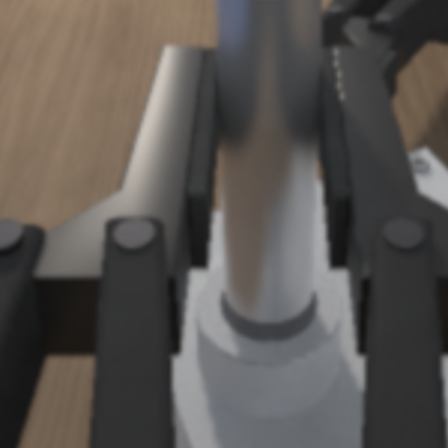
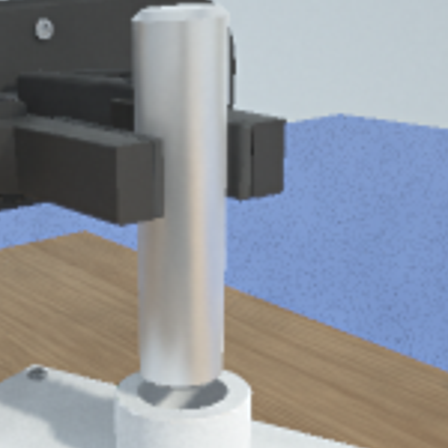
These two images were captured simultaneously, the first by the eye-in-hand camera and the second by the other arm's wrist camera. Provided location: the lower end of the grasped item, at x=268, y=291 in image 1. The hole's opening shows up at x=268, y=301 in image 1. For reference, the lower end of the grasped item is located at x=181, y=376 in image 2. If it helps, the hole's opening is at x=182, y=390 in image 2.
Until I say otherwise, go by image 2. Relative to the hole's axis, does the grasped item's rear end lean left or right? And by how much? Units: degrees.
0 degrees
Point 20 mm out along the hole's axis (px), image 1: x=269, y=216
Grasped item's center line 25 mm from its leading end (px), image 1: x=268, y=182
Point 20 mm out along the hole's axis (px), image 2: x=182, y=292
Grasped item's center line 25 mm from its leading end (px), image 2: x=180, y=251
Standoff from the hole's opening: 2.8 mm
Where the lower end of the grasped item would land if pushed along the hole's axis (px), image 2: x=181, y=389
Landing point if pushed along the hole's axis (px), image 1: x=268, y=303

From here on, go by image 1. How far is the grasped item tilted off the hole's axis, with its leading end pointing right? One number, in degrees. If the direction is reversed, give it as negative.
0
